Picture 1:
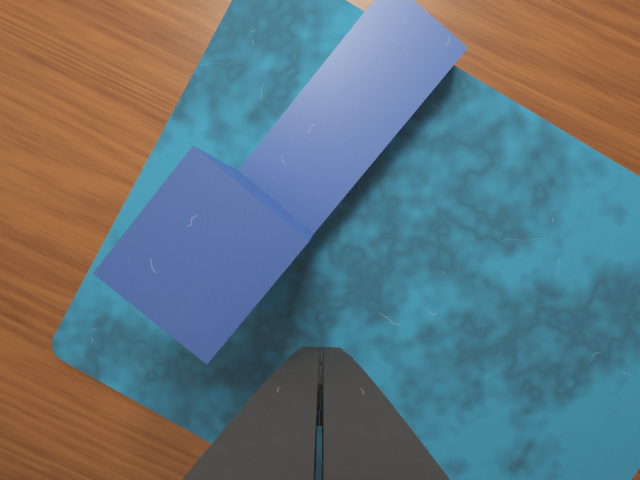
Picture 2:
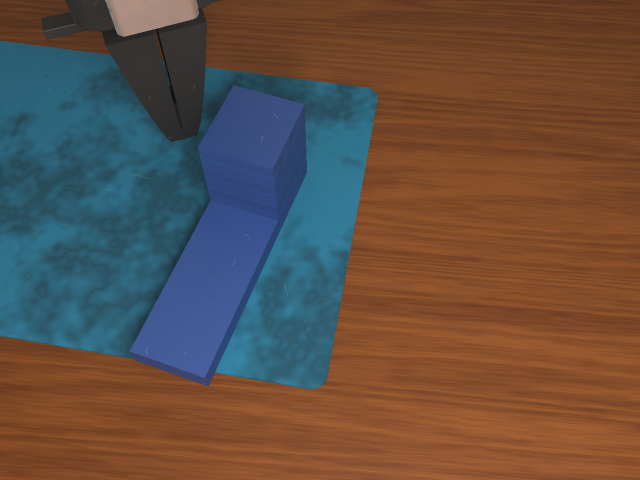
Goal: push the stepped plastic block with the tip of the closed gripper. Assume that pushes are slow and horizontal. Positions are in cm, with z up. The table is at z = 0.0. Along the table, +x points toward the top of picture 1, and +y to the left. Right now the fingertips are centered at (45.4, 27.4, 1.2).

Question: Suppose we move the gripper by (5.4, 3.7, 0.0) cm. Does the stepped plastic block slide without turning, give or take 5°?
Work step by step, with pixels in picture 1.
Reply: The push goes from (320, 363) to (240, 249).
In picture 1, it goes mostly up.
The center of mass is at (271, 202). Projected to the push's height, it's at (275, 203).
The push's line passes left of the center of mass.
Pushing up, left of the center of mass, turns it clockwise.
Answer: No.
